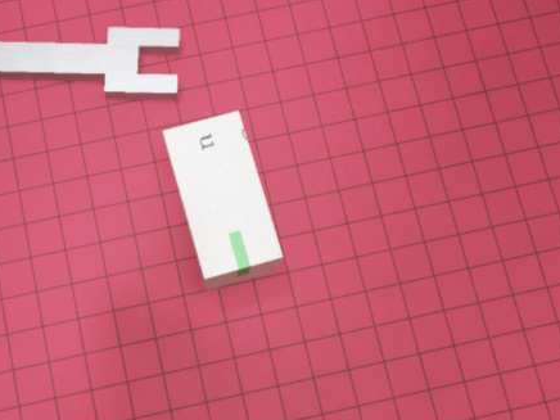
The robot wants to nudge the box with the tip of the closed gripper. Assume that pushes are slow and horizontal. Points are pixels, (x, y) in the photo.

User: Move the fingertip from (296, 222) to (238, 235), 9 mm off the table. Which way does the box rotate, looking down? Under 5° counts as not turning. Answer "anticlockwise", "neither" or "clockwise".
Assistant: clockwise

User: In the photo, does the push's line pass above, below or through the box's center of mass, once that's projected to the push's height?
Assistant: Below it

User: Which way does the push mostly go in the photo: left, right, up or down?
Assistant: left
